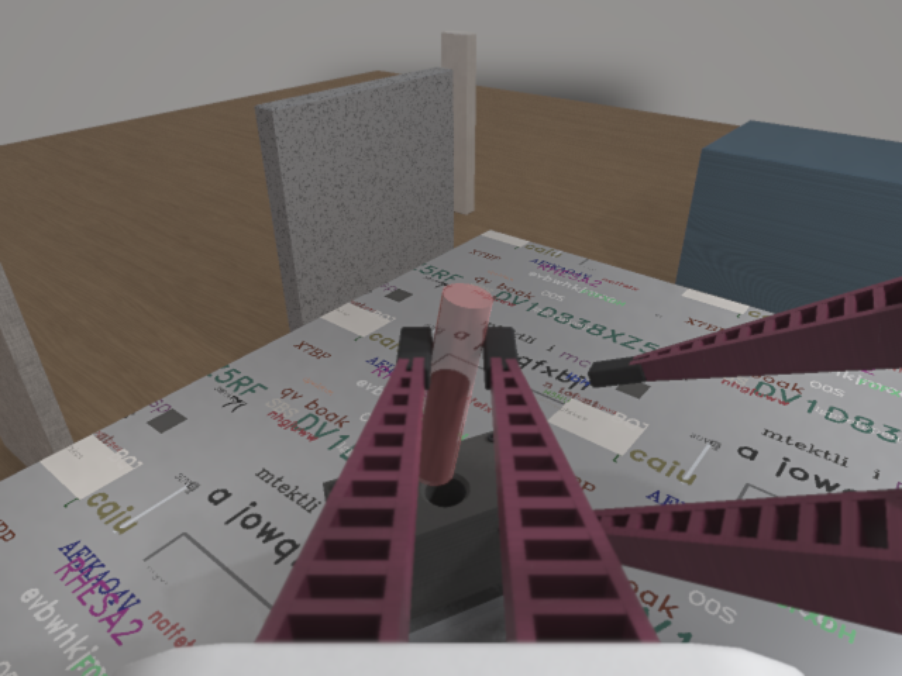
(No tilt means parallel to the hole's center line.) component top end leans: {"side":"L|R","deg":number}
{"side":"R","deg":10}

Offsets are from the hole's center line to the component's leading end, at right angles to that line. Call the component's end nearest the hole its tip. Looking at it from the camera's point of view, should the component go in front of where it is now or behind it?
behind

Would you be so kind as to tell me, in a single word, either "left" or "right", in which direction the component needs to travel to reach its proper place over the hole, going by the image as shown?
right

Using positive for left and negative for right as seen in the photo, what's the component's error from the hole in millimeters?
+5 mm
